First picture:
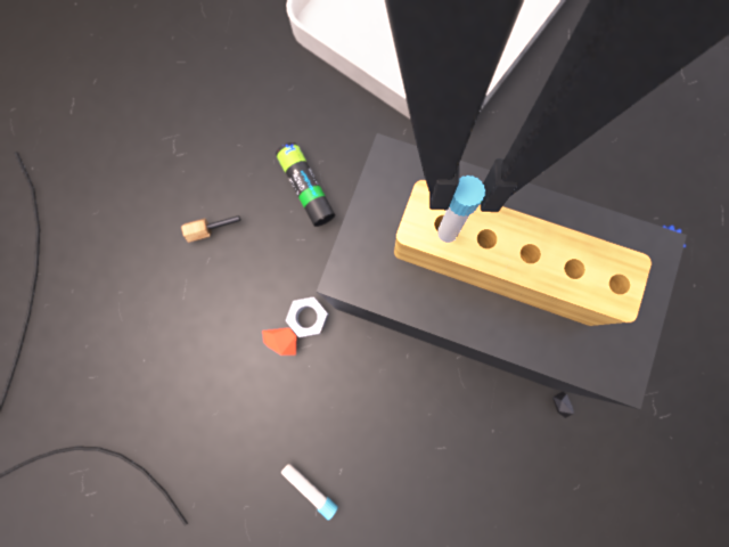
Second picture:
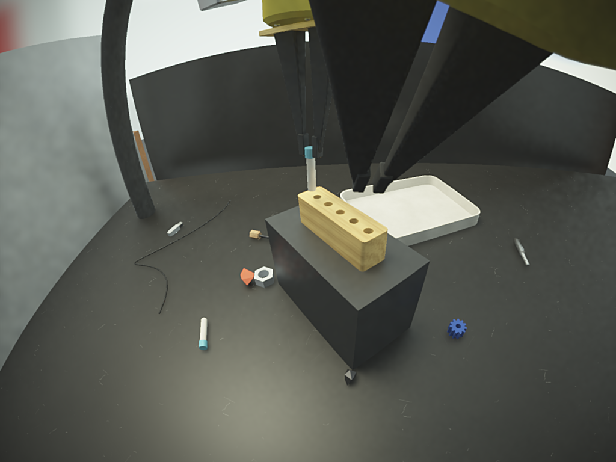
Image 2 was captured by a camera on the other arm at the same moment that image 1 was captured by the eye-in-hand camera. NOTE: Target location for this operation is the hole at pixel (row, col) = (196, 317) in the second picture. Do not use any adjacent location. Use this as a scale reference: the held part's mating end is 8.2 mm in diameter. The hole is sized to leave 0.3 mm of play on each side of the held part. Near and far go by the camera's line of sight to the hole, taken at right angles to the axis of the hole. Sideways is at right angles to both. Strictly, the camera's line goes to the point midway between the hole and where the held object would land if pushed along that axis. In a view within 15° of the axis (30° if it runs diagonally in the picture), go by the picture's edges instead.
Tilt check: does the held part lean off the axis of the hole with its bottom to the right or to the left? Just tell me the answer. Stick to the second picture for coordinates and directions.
Left
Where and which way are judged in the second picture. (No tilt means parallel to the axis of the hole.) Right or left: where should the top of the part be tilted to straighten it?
left
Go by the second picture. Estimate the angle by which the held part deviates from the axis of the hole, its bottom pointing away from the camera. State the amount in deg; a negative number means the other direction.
-3
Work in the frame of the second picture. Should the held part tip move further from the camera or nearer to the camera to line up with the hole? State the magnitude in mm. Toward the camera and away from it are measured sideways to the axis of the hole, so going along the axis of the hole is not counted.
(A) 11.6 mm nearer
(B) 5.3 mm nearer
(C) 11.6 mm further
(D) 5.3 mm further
D
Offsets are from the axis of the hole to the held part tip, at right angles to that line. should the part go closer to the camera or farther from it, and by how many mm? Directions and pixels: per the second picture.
farther from the camera, 5.3 mm
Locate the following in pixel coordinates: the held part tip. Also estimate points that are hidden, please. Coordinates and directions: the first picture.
(447, 233)
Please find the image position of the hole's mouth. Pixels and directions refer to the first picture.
(444, 224)
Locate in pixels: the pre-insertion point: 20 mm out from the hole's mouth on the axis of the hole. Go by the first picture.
(451, 210)
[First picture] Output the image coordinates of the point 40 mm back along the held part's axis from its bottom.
(465, 196)
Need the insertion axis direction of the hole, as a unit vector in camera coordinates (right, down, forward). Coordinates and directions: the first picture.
[0.03, 0.16, 0.99]
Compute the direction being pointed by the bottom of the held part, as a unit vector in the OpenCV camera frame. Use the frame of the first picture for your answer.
[0.03, 0.22, 0.98]
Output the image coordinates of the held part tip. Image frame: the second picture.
(312, 190)
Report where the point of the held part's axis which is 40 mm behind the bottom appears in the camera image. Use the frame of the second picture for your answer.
(310, 152)
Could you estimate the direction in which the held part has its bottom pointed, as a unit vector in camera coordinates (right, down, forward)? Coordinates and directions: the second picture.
[0.04, 0.84, 0.55]
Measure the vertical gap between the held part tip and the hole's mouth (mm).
11.1 mm
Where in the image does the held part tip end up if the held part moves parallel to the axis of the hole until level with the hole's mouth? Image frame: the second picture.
(312, 199)
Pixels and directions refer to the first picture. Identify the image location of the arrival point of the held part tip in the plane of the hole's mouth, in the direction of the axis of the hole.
(443, 240)
